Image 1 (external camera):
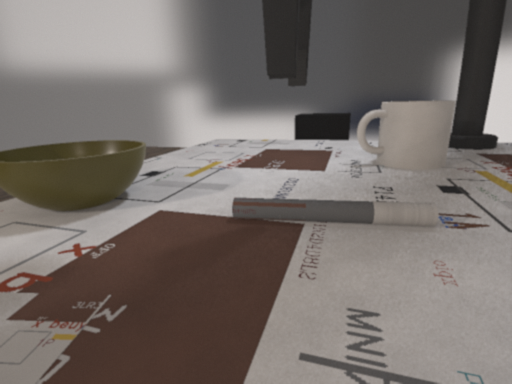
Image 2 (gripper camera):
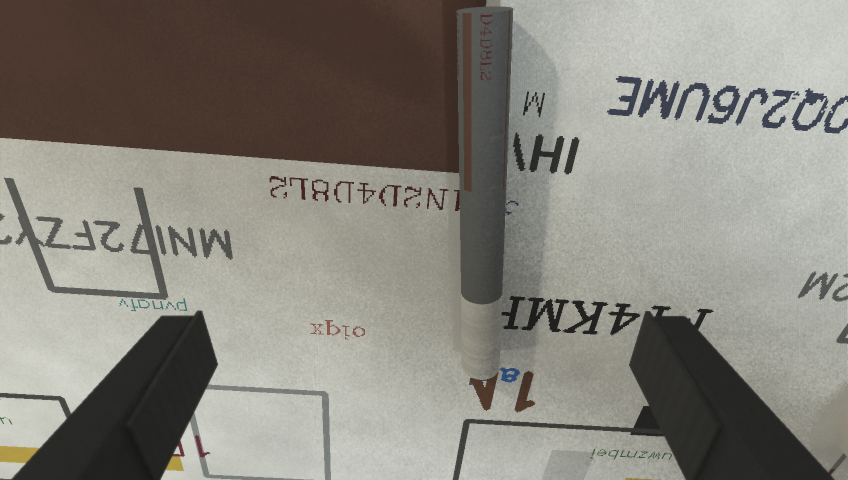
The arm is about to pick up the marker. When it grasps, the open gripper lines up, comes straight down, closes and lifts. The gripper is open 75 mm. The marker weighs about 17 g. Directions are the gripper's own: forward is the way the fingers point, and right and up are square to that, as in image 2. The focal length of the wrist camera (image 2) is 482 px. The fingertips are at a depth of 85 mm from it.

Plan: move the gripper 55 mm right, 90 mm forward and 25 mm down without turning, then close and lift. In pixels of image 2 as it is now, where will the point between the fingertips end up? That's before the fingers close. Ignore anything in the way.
[576, 219]

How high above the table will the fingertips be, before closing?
6 mm

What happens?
A finger hits the marker on the way in.

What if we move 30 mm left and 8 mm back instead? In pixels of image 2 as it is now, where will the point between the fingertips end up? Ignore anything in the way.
[237, 372]

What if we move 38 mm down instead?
[423, 469]
